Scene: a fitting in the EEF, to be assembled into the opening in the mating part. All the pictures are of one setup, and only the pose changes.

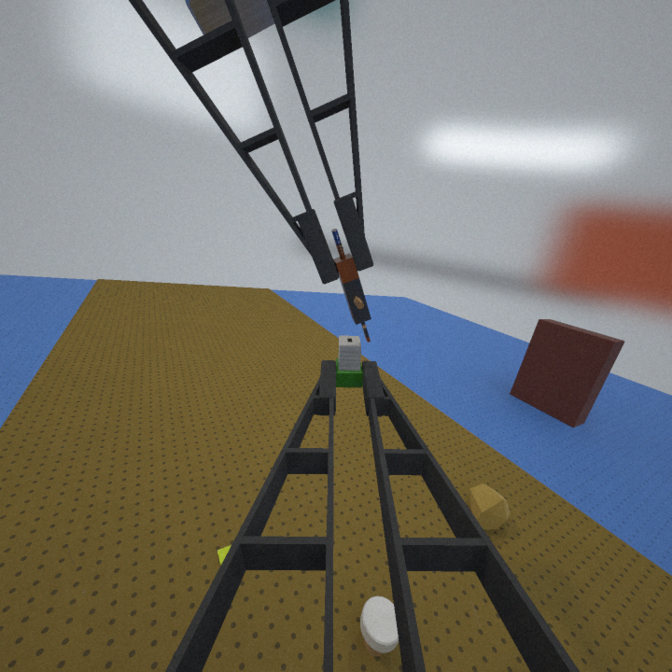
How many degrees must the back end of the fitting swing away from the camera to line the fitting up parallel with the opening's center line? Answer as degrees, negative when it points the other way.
+10
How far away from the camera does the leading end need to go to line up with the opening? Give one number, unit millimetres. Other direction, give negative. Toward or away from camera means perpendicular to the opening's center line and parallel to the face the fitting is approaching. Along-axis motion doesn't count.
+0.4
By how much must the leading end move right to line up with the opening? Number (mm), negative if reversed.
-9.6
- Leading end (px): (368, 340)

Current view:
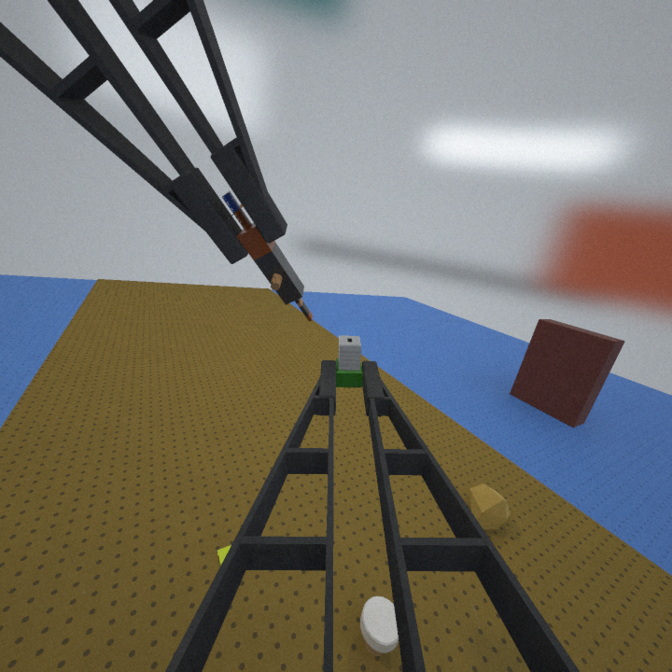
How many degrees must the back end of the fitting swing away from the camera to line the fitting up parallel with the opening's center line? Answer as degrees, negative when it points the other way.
+17
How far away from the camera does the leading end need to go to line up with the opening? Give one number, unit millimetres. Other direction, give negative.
+18.9
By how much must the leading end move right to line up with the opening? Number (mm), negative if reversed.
+18.8
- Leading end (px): (310, 318)

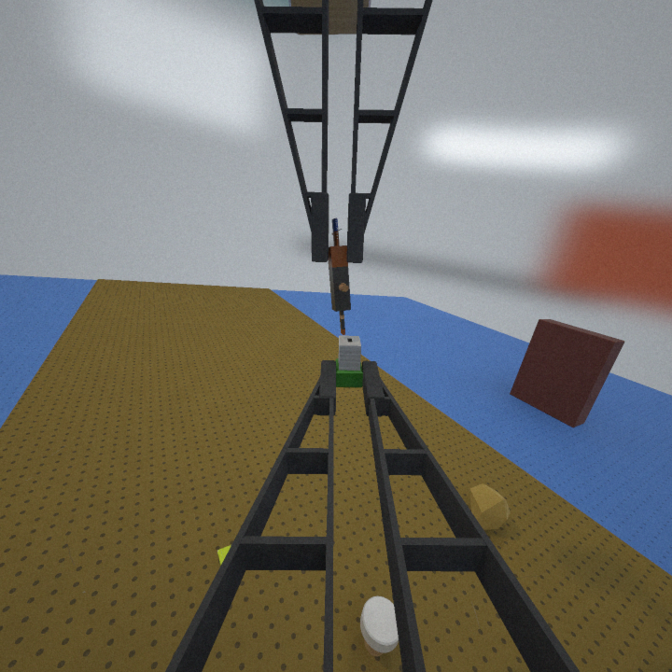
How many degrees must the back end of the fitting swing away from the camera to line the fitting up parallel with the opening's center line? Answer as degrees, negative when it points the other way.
-7
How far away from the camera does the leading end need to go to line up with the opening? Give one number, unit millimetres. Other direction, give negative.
-3.0
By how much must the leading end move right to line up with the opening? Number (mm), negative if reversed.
+3.6
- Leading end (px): (343, 334)

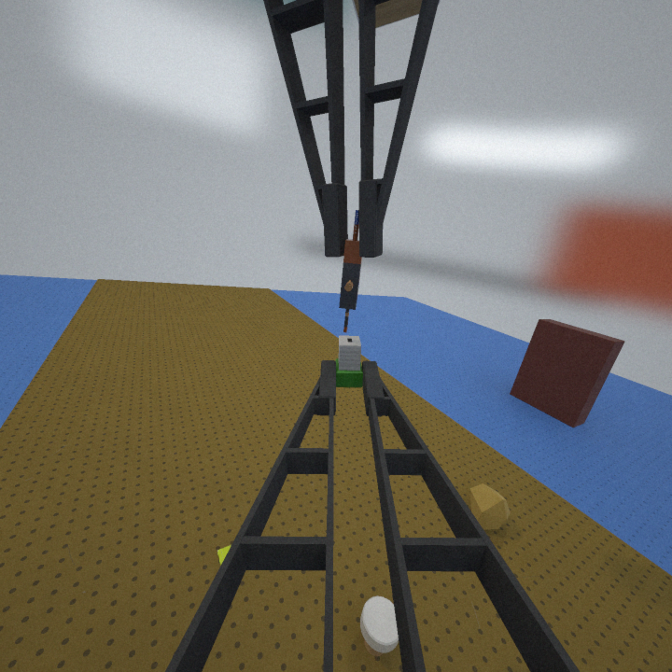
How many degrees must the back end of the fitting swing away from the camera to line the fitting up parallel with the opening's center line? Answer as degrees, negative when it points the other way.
0
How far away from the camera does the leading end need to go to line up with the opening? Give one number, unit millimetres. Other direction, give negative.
+1.2
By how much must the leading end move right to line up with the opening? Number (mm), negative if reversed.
+2.4
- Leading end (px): (345, 331)

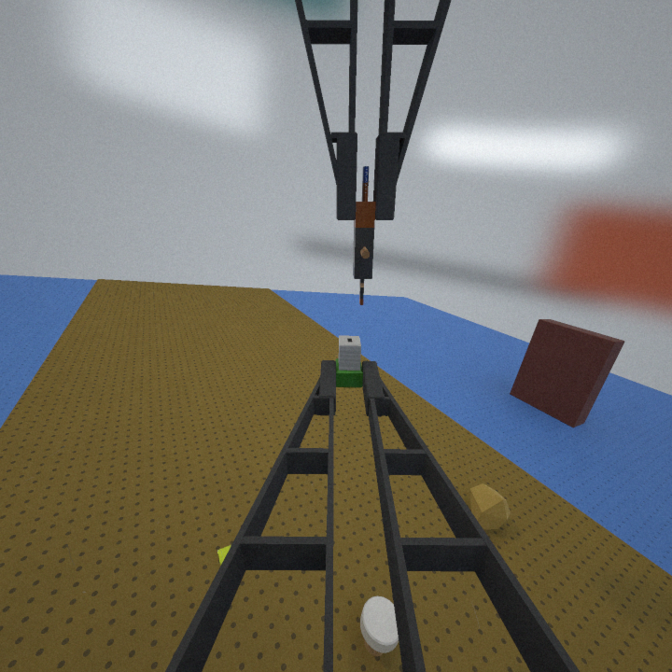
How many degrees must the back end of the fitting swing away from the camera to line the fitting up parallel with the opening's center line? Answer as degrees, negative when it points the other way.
+4
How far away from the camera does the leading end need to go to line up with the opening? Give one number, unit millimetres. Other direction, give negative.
+5.5
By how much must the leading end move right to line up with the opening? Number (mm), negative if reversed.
-4.9
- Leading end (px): (361, 303)
